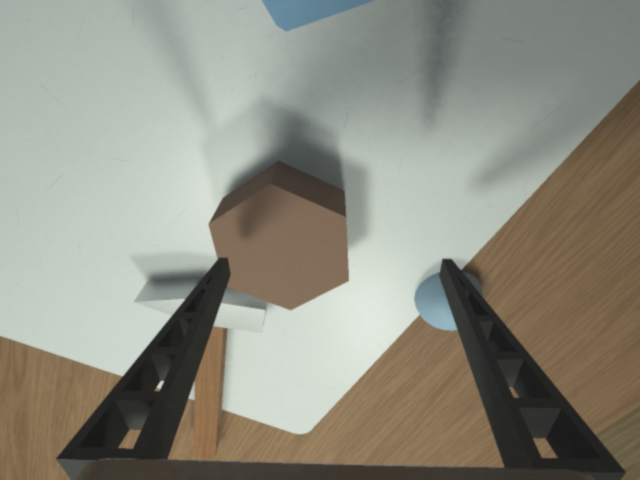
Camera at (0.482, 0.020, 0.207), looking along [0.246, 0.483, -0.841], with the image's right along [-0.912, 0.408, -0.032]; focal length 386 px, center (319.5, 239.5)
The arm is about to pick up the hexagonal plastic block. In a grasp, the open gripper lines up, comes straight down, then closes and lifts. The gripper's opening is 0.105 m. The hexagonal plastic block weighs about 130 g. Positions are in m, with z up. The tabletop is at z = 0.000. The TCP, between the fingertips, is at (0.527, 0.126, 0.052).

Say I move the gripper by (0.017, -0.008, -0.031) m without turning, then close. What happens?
It's held firmly, and lifts cleanly.

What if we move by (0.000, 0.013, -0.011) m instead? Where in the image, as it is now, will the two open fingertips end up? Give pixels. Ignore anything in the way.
(246, 272) and (442, 273)

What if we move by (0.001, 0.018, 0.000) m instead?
(245, 292) and (446, 294)

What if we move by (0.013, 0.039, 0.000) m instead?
(245, 324) and (435, 326)

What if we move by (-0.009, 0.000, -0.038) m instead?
(257, 222) and (440, 222)

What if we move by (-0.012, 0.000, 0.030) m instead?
(237, 298) and (485, 300)

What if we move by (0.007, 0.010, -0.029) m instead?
(239, 252) and (420, 253)

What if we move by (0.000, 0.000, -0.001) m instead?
(229, 264) and (439, 266)

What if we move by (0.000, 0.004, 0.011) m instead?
(227, 285) and (448, 287)
